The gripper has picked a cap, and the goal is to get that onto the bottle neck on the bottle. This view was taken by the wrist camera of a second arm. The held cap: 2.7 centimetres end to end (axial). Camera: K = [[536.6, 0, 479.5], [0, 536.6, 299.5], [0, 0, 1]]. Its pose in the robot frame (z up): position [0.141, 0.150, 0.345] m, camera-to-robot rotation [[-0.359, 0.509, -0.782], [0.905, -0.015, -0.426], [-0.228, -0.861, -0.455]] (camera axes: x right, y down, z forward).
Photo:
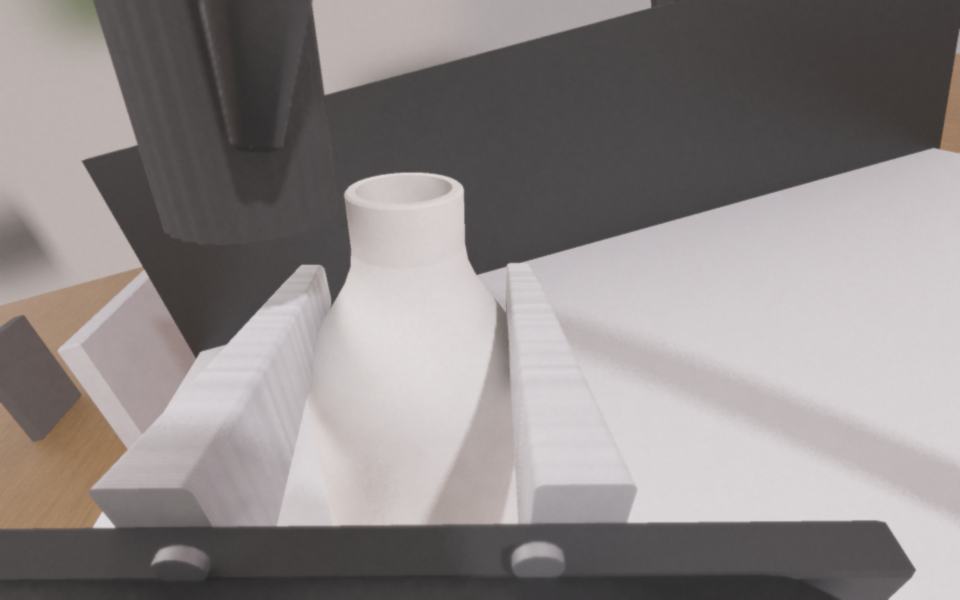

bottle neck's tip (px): (404, 188)
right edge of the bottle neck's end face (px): (461, 183)
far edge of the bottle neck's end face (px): (396, 173)
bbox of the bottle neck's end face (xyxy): [344, 172, 462, 207]
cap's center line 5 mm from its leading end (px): (247, 178)
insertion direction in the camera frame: [0.01, 0.88, 0.48]
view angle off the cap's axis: 72°
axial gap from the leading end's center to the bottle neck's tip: 0 mm
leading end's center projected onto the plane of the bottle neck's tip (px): (255, 214)

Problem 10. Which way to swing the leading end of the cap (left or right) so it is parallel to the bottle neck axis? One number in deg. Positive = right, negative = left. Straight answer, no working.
0

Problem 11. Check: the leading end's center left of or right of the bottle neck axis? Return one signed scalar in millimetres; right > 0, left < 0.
-22

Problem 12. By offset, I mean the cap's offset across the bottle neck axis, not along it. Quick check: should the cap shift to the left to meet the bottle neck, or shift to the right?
It should shift to the right.

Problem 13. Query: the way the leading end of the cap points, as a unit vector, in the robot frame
[0.07, -0.21, -0.98]

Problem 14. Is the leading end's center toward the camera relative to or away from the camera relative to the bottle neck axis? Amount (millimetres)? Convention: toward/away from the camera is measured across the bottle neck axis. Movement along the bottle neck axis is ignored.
6 mm toward

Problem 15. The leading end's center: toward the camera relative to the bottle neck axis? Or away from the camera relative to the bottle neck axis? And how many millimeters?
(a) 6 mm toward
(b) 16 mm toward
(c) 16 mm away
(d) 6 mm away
a

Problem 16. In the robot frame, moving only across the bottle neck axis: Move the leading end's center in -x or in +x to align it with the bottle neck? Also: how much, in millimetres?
18 mm -x

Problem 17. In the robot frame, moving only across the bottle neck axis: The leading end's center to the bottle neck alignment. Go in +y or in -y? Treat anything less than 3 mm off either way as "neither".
+y
